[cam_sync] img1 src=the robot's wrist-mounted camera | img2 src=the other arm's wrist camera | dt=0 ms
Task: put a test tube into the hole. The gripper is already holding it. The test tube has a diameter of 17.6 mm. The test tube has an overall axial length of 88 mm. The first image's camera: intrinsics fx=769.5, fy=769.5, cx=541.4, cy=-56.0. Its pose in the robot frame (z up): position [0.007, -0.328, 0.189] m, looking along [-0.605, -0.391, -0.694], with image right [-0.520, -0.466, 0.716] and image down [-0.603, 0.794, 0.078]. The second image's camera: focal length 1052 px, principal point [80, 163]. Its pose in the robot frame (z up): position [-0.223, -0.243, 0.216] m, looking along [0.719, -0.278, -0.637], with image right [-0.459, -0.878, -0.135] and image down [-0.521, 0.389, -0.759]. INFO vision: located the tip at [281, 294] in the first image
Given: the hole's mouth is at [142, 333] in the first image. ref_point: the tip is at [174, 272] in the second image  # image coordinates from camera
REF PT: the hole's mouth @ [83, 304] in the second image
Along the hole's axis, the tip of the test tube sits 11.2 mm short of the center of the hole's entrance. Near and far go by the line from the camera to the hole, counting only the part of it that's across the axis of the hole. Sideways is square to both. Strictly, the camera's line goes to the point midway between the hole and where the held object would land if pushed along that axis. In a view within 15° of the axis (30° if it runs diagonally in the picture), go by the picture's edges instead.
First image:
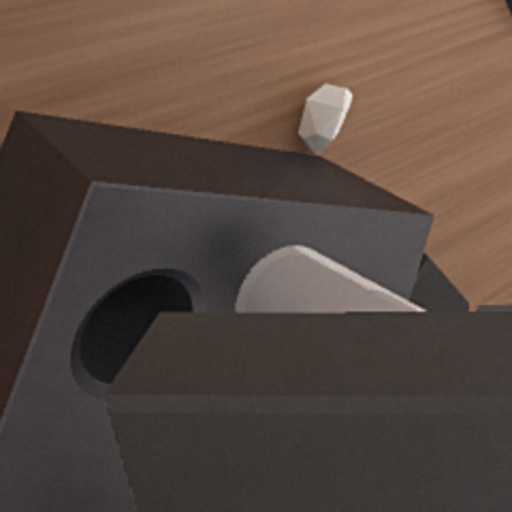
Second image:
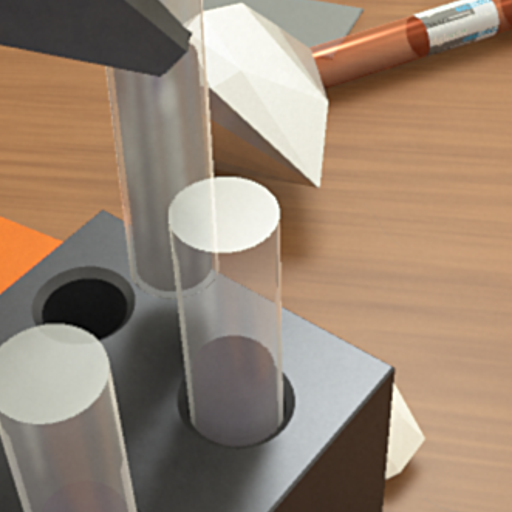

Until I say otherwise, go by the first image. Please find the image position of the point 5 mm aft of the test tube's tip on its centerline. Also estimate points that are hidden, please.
[294, 303]
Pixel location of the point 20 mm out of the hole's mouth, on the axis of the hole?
[188, 388]
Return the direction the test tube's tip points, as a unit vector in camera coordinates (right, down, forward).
[-0.69, 0.03, 0.72]
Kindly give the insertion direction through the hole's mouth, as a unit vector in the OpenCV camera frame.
[-0.72, -0.08, 0.69]
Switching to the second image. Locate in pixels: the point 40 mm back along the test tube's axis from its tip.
[159, 101]
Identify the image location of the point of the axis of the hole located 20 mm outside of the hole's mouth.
[70, 236]
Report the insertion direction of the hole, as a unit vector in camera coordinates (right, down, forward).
[0.13, 0.76, 0.64]
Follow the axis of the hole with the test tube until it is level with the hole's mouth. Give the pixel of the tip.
[178, 310]
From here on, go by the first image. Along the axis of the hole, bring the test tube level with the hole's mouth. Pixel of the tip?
[253, 271]
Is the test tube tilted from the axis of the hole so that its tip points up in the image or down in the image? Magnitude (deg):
Down, 2 deg
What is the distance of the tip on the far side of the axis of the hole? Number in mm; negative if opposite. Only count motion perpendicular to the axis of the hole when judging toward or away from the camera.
8
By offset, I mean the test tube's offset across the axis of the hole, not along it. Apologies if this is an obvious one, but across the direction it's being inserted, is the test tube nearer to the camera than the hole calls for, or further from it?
further
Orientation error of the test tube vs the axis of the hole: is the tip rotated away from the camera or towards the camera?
Away
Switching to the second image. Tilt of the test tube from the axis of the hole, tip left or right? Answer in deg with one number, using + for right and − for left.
-1
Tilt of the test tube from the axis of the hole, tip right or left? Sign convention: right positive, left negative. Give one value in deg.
-1
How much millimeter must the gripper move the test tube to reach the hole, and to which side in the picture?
20 mm to the left
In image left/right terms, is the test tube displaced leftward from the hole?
No
